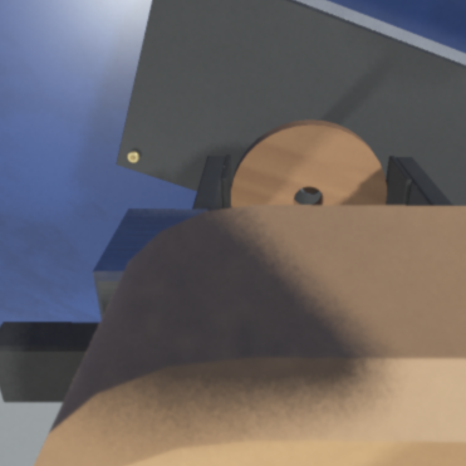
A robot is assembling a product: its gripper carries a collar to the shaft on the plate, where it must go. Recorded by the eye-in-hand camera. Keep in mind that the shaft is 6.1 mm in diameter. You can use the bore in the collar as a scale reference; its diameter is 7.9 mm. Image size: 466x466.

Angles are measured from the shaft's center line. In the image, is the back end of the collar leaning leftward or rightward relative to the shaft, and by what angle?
Rightward, 3°

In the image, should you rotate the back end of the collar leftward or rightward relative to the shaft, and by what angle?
Leftward, 3°

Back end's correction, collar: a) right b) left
b

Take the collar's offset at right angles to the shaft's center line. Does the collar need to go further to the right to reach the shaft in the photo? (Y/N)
Y

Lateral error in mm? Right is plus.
-1.2 mm
